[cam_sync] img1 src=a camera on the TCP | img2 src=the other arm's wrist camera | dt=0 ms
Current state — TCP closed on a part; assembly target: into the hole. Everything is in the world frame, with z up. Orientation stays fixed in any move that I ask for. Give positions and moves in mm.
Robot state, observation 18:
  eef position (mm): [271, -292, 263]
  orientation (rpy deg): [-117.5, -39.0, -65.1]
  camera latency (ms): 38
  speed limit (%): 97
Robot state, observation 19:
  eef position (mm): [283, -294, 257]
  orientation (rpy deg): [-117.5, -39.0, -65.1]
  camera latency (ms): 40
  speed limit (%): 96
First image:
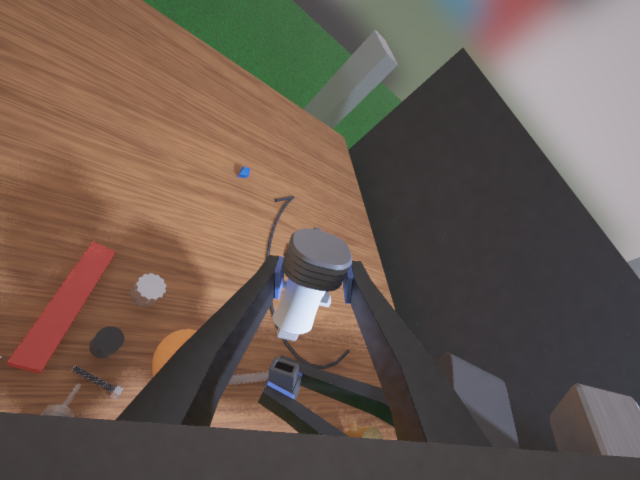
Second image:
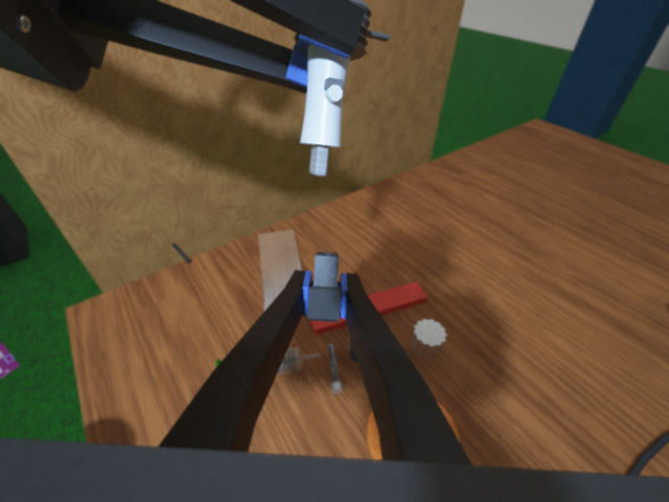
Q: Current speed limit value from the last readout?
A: 96%
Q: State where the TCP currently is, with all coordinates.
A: [283, -294, 257]
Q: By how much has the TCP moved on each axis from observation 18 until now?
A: [12, -2, -6]
